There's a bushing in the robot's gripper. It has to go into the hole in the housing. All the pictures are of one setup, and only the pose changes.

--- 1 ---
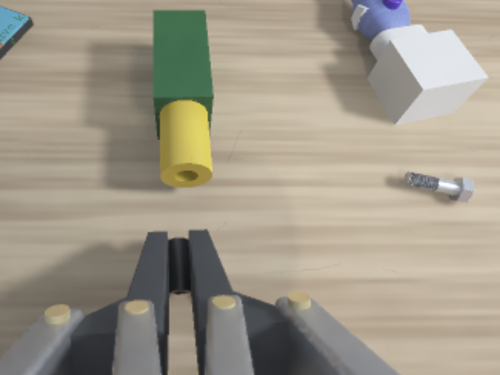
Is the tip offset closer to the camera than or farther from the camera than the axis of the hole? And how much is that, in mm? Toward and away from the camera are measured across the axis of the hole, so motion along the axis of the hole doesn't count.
Farther, 0.3 mm

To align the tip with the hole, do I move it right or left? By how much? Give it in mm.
Right, 3.8 mm

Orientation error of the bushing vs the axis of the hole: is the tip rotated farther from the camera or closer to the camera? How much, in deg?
0°
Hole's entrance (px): (186, 176)
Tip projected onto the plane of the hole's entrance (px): (176, 177)
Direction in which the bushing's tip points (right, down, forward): [-0.06, -0.88, 0.46]

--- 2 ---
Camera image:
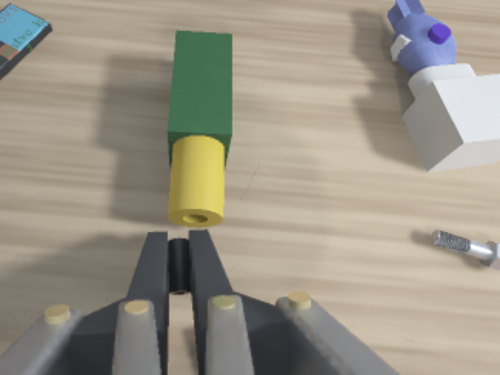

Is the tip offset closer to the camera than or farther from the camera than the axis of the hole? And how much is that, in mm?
Farther, 1.6 mm

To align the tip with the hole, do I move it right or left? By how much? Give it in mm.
Right, 5.2 mm

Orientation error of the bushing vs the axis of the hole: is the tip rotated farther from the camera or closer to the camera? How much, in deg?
0°
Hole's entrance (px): (195, 218)
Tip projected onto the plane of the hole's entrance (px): (180, 219)
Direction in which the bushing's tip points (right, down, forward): [-0.04, -0.90, 0.43]

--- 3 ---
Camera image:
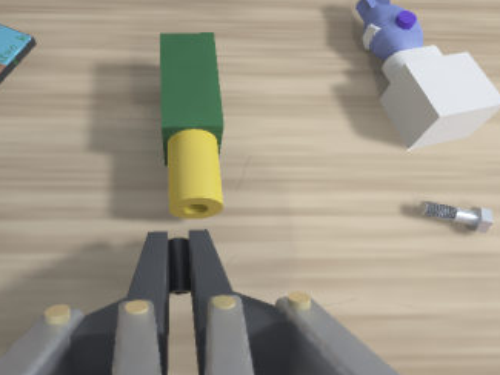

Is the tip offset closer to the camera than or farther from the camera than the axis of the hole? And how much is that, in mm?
Closer, 0.5 mm

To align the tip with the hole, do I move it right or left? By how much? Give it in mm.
Right, 6.6 mm

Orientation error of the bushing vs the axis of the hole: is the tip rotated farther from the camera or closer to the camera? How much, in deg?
0°
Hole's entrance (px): (196, 209)
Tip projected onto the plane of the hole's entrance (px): (177, 209)
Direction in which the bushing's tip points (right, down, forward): [-0.06, -0.88, 0.46]

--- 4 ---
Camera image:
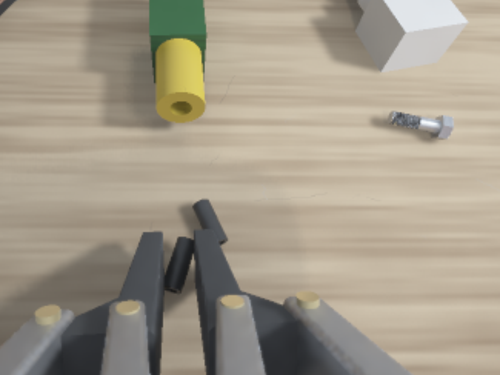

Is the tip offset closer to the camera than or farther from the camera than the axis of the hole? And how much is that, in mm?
Farther, 5.0 mm

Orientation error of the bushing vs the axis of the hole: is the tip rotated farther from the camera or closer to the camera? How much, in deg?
Farther, 2°
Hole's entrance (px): (181, 108)
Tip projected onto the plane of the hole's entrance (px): (181, 116)
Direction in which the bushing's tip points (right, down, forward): [0.27, -0.83, 0.48]

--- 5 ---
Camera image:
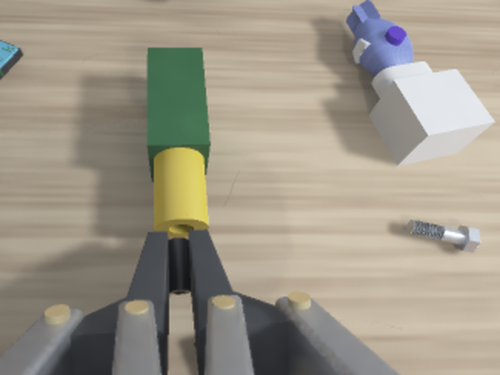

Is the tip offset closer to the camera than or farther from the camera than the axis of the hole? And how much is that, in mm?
Closer, 2.0 mm

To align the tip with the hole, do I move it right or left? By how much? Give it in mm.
Right, 1.3 mm

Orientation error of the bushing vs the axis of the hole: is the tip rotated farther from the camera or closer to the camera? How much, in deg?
0°
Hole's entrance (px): (181, 229)
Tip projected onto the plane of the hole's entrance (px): (177, 227)
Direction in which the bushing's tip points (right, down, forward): [-0.06, -0.88, 0.46]

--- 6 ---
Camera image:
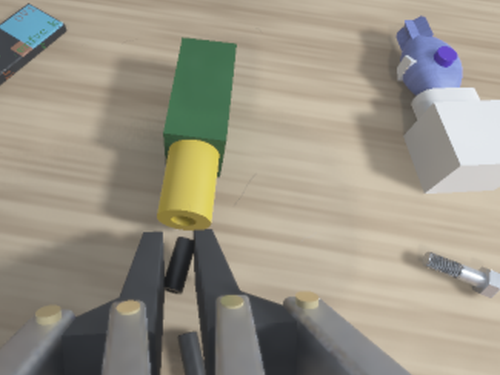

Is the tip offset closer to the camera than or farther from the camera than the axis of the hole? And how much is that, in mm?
Closer, 0.2 mm

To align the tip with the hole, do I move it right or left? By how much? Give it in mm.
Left, 1.9 mm

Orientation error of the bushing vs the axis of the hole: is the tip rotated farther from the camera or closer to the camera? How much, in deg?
0°
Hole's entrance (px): (183, 220)
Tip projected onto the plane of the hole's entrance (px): (189, 221)
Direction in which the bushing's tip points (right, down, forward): [0.25, -0.85, 0.46]

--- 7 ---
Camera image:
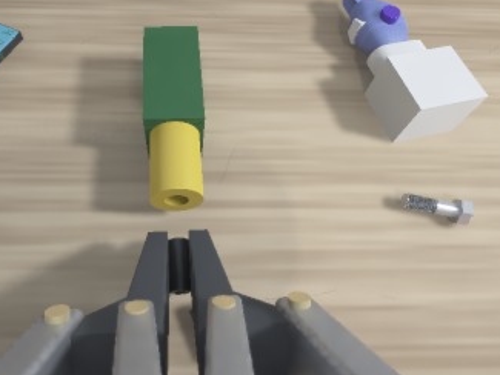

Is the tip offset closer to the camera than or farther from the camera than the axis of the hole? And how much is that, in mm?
0.0 mm

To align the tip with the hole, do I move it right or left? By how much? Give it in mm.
0.0 mm

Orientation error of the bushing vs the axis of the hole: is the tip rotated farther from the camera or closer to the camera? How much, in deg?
0°
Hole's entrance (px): (176, 200)
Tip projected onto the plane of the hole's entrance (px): (176, 200)
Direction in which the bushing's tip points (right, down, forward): [-0.06, -0.88, 0.46]

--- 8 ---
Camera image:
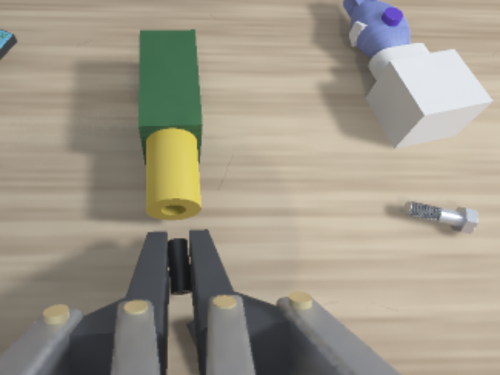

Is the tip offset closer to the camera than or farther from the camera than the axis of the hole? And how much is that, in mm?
Farther, 1.7 mm

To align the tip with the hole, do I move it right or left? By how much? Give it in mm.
Left, 0.8 mm

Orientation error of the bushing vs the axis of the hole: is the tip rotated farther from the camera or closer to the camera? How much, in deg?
Closer, 3°
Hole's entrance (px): (173, 210)
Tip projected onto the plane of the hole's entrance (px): (176, 211)
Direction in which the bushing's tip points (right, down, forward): [-0.11, -0.90, 0.41]
